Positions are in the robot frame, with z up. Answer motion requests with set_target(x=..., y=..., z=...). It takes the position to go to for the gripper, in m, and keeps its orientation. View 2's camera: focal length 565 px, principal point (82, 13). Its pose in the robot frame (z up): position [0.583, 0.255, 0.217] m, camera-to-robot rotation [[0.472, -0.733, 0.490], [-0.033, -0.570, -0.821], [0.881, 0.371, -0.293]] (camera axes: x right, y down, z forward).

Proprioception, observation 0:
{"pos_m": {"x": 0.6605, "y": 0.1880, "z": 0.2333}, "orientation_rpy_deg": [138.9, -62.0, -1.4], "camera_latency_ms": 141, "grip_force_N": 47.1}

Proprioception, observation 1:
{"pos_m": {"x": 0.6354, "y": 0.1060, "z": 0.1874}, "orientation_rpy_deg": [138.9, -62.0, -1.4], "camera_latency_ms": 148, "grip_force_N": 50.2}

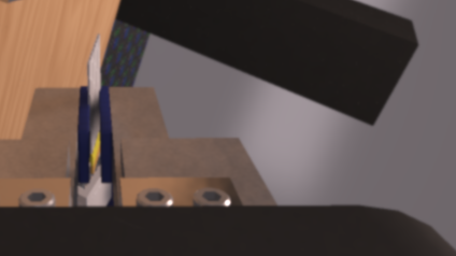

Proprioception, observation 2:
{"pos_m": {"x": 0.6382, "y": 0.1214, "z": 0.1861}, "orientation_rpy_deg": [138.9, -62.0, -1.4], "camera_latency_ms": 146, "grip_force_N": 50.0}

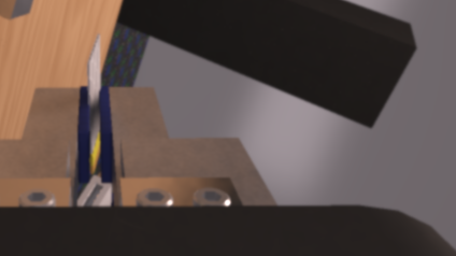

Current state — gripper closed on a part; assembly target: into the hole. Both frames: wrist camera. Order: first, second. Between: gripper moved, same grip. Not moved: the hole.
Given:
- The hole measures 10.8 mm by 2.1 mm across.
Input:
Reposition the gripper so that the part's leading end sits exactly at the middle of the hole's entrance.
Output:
set_target(x=0.6332, y=0.1006, z=0.1865)
